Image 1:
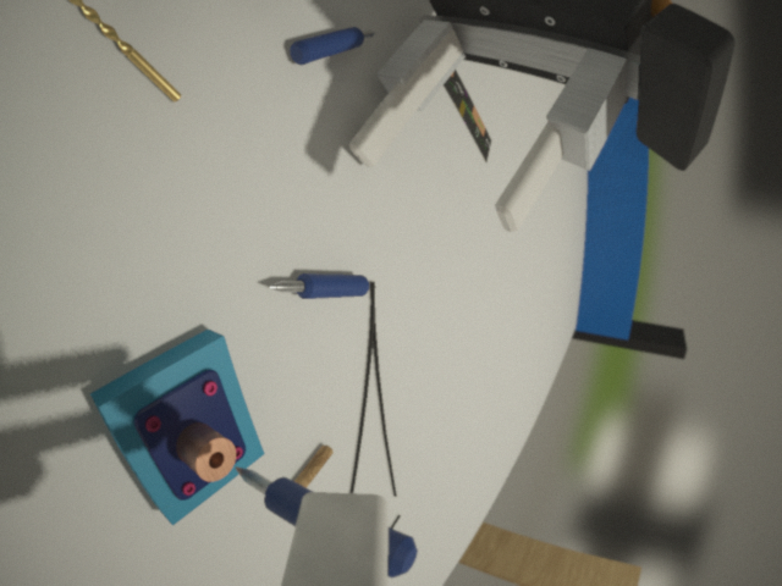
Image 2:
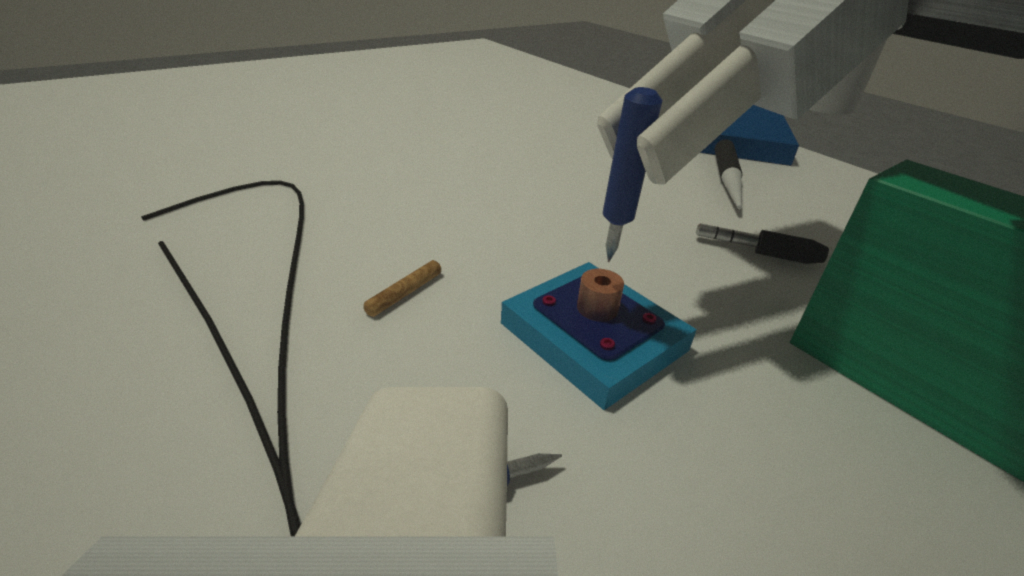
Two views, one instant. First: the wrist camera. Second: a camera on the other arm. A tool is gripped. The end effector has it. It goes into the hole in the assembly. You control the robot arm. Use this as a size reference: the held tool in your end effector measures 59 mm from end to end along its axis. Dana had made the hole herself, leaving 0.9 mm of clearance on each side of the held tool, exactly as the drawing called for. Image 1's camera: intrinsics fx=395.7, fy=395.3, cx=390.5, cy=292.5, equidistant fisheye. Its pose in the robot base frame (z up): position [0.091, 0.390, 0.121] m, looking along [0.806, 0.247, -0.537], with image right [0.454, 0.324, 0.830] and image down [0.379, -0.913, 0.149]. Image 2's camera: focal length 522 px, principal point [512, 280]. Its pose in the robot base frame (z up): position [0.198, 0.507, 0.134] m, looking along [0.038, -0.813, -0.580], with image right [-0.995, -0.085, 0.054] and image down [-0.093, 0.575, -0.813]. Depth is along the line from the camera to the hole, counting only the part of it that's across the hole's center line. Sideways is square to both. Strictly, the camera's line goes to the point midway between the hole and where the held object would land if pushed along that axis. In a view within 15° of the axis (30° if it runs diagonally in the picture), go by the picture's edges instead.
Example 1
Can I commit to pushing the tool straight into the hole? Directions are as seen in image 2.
No. Tilt the tool's back end 3° farther from the camera, pivoting on its tip. Move the tool 0.8 mm left and 2.2 mm farther from the camera. Then slide it straight in.
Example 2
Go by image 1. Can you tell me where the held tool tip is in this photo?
[235, 467]
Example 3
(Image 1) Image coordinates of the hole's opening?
[216, 460]
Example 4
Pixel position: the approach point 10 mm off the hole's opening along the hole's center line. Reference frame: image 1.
[235, 474]
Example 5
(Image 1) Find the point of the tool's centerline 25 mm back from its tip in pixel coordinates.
[294, 503]
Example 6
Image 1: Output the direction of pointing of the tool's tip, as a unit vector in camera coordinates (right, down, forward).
[-0.84, -0.10, 0.53]
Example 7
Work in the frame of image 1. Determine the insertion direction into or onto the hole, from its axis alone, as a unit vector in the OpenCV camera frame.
[-0.83, -0.15, 0.54]
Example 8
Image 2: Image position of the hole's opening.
[602, 280]
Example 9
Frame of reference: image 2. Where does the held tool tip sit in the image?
[608, 261]
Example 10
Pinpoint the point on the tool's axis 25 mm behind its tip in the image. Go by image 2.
[622, 198]
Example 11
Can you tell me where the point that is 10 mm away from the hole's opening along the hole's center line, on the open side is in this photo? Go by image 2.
[607, 257]
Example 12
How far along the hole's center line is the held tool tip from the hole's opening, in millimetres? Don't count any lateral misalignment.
9.8 mm
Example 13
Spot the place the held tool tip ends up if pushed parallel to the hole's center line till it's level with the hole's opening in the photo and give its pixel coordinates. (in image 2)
[604, 284]
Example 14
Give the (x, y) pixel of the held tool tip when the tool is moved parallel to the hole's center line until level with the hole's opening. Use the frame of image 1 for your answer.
[217, 453]
